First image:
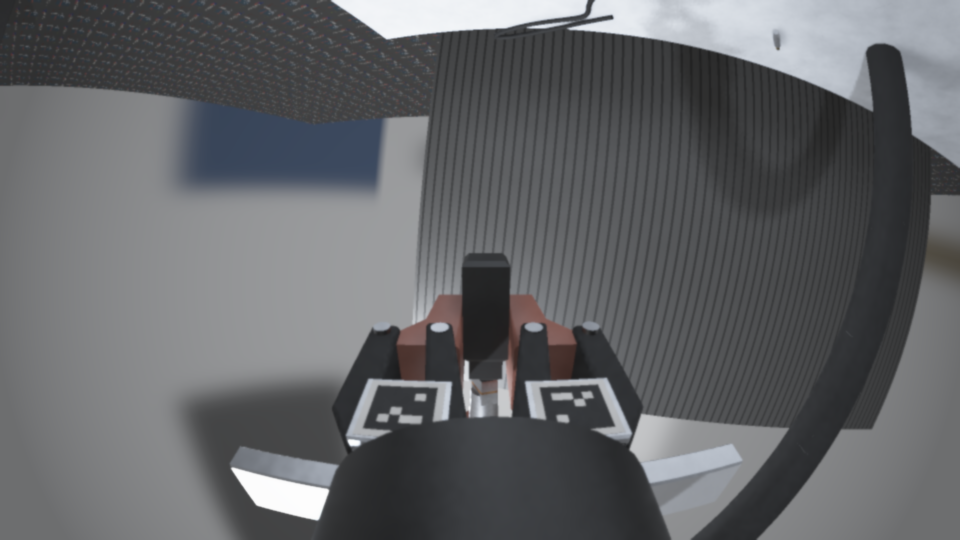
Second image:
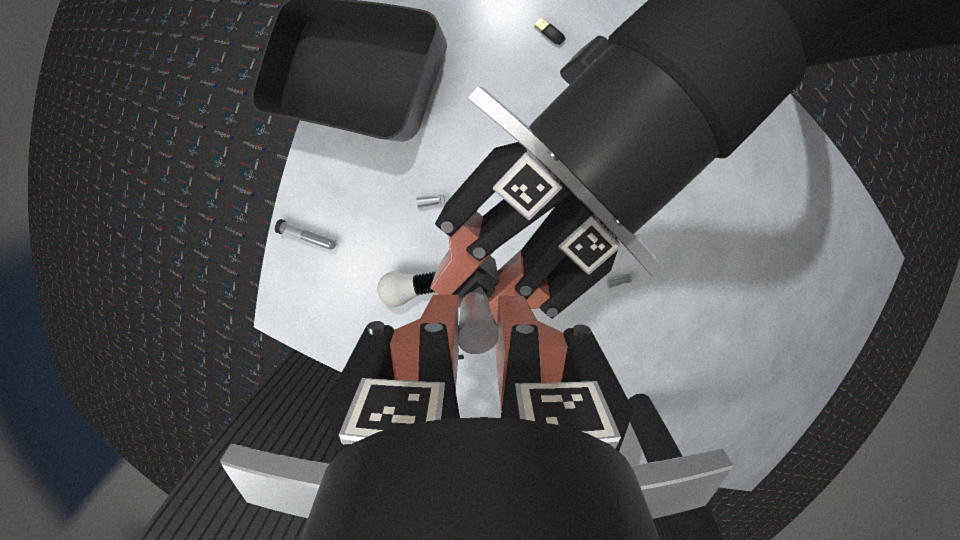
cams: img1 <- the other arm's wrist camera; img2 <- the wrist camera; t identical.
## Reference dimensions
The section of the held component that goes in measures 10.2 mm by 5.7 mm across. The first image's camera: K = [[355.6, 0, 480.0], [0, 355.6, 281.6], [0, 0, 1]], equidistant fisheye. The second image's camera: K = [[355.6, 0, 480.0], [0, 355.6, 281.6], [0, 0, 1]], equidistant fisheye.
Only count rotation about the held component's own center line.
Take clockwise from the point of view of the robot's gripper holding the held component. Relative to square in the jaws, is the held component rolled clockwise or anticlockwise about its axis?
anticlockwise

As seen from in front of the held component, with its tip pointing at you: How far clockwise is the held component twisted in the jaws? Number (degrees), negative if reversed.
31

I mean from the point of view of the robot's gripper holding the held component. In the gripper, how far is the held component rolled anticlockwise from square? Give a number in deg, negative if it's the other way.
31

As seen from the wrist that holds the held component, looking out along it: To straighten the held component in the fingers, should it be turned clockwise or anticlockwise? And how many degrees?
31° clockwise
